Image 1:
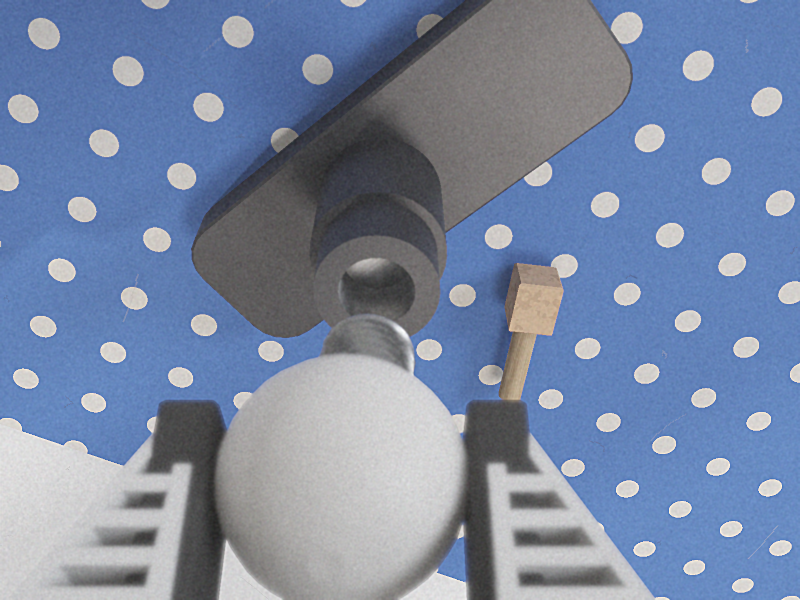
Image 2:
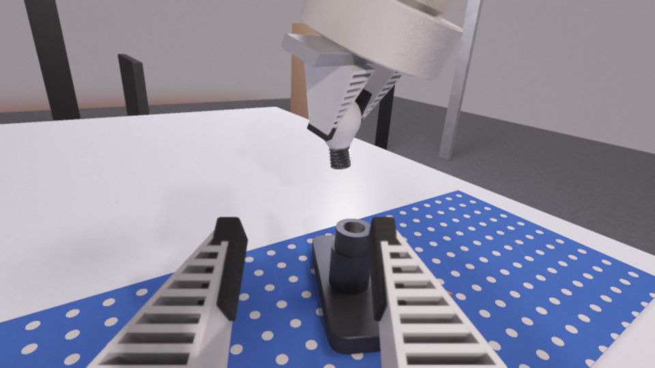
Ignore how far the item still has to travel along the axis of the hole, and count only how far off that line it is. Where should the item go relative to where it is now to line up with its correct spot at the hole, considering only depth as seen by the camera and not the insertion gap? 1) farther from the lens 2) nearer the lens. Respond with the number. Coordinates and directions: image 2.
2
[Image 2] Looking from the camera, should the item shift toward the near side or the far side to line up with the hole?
Near side
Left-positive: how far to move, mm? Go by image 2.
-12.4 mm
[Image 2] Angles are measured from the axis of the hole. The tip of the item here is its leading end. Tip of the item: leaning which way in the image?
Right
